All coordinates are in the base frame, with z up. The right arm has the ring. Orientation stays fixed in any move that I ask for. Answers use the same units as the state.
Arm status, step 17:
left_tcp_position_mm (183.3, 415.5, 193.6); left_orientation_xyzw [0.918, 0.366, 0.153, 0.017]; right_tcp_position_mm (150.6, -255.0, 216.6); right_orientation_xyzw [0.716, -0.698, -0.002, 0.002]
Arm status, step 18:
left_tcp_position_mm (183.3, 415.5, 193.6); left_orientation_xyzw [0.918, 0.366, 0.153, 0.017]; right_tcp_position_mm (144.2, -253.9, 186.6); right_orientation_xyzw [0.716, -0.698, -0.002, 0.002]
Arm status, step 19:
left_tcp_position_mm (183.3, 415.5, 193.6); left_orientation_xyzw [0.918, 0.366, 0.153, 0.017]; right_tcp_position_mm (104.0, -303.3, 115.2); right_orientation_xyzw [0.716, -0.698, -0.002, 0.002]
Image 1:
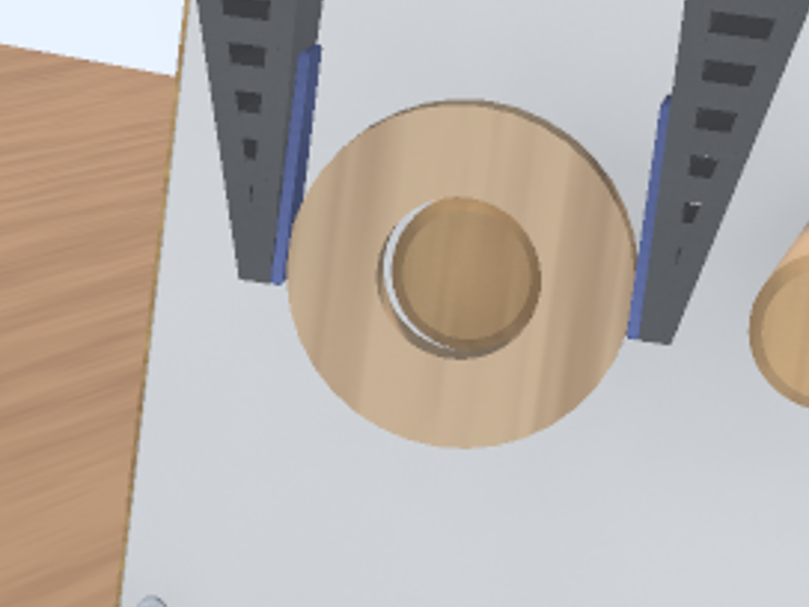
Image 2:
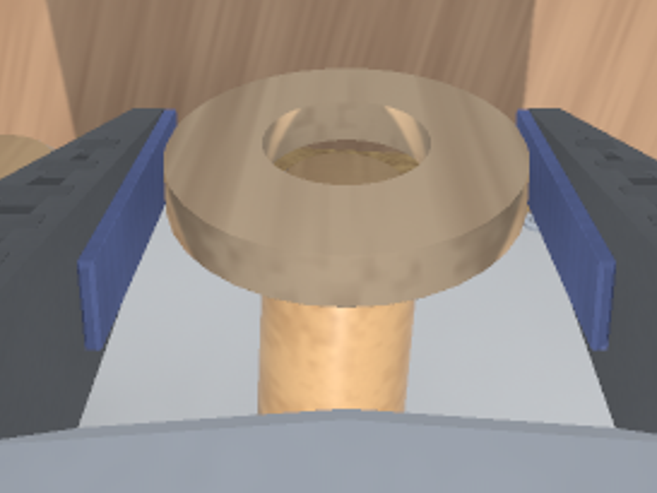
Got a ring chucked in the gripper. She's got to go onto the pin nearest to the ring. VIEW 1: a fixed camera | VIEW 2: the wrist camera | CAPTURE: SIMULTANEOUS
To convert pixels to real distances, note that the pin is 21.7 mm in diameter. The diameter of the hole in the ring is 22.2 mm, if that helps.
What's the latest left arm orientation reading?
[0.918, 0.366, 0.153, 0.017]
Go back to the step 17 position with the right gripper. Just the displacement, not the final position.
(46.6, 48.3, 101.4)
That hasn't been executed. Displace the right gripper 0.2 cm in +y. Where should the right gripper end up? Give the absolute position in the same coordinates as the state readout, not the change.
(104.0, -301.3, 115.2)
